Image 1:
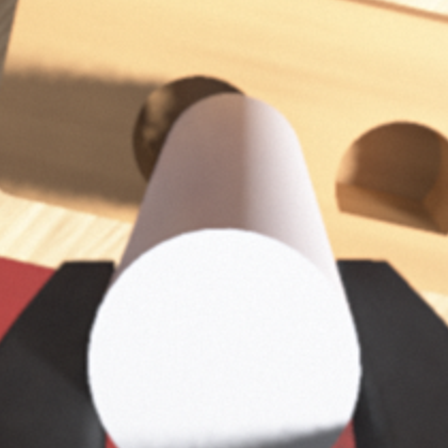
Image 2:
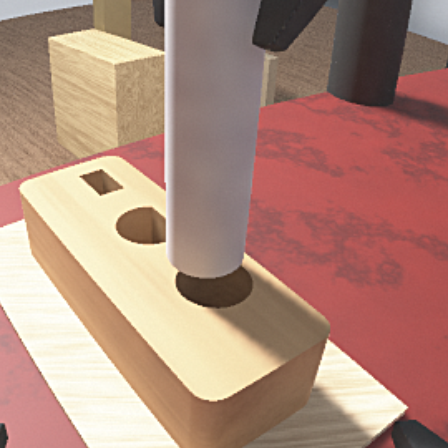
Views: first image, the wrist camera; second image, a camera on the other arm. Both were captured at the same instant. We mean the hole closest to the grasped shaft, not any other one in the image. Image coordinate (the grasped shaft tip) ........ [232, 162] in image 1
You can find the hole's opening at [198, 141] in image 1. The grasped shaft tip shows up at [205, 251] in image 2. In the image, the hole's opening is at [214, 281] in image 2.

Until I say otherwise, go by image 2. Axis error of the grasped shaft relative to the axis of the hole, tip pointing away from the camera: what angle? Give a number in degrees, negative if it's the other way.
+3.0
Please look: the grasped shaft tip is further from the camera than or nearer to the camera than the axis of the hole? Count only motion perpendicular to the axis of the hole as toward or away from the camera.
further
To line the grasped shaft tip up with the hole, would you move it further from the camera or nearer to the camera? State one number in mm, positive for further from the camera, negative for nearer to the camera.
-5.5
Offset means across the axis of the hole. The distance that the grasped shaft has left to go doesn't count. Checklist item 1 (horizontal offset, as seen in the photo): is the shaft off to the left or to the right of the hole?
Left
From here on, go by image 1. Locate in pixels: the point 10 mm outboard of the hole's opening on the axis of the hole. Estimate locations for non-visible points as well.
[198, 153]
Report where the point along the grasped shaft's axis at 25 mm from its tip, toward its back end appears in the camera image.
[230, 193]
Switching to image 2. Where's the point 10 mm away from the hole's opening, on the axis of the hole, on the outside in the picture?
[216, 256]
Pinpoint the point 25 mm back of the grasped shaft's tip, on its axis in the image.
[208, 186]
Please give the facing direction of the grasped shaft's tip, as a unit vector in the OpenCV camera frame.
[-0.02, 0.73, 0.69]
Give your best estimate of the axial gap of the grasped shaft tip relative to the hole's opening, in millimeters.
7.7
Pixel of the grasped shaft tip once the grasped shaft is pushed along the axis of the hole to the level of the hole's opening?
[204, 270]
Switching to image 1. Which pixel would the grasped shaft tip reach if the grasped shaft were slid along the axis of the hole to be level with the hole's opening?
[231, 152]
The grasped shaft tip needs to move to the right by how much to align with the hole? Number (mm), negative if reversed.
-6.1
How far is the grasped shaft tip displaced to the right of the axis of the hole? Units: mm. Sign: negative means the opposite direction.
+6.1
